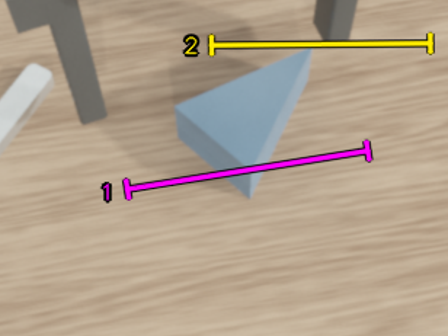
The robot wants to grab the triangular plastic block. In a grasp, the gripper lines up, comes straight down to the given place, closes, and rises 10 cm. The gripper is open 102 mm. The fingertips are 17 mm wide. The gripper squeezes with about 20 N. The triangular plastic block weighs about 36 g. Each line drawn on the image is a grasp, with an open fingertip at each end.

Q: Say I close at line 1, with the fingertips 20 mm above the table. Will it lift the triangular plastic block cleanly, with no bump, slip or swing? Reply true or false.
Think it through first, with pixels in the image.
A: Open fingertips: [127, 189] and [367, 150]
Way in: clear.
The fingers overlap it by 7 mm from their tips.
They meet a corner or a slope.
That's too steep for friction to hold.
Answer: false
